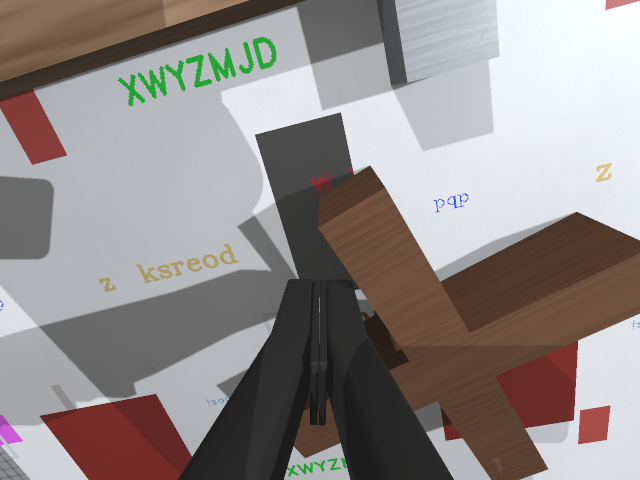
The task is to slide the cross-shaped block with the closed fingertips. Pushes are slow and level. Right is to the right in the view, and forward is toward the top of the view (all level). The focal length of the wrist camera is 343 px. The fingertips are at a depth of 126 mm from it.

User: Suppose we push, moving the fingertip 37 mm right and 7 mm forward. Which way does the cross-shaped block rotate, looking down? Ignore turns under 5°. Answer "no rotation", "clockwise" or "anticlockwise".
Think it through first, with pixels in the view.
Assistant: The push goes from [319, 305] to [423, 289].
In the view, it goes mostly right.
The center of mass is at [437, 337]. Projected to the push's height, it's at [444, 350].
The push's line passes above the center of mass.
Pushing right, above the center of mass, turns it clockwise.
Answer: clockwise

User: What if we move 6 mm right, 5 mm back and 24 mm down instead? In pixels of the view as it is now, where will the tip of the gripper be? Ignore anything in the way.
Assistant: [334, 284]

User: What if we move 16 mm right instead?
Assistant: [363, 305]

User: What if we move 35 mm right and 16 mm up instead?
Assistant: [428, 334]
